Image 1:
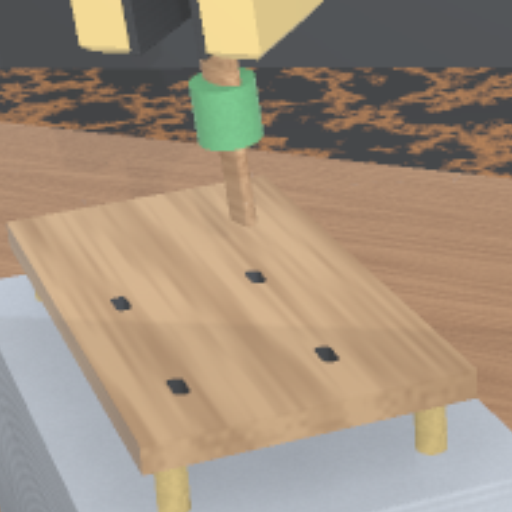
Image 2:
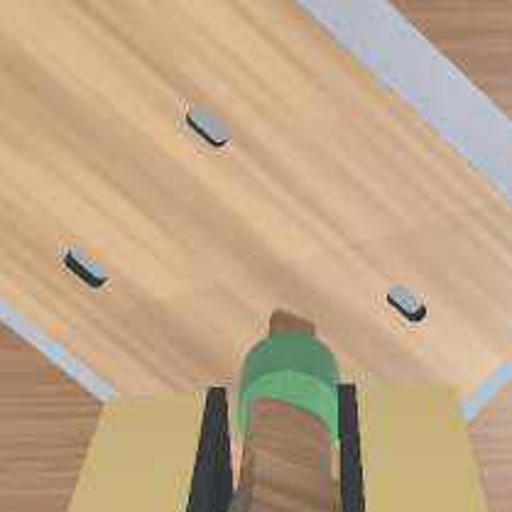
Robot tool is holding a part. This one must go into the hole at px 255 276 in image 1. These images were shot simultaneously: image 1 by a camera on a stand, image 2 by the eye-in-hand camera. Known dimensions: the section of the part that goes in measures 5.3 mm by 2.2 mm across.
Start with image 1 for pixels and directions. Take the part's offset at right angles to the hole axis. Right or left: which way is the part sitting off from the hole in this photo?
left

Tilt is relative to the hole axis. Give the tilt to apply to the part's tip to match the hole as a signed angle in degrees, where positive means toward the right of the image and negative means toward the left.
-4°

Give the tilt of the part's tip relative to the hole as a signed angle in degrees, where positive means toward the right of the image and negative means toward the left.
+4°

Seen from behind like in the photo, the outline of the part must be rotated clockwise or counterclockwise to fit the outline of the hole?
clockwise

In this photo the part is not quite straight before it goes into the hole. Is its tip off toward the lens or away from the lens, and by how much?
Away from the lens, 5°

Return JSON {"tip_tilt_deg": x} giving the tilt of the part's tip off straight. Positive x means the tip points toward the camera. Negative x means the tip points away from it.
{"tip_tilt_deg": -5}

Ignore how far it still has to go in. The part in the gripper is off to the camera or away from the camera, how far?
To the camera, 22 mm.

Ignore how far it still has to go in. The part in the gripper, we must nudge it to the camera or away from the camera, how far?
Away from the camera, 22 mm.

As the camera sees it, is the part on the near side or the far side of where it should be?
the near side
